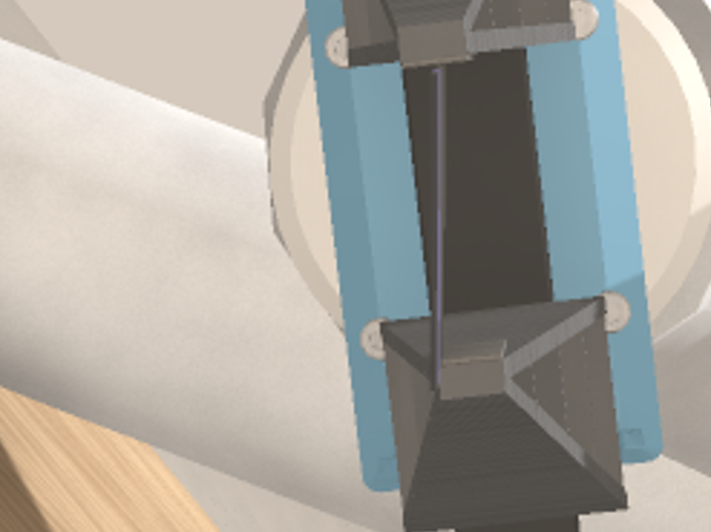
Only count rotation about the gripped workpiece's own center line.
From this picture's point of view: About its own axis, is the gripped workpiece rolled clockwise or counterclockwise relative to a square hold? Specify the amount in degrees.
Clockwise, 7°

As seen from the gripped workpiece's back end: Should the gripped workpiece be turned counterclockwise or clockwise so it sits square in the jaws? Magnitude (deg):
Clockwise, 7°
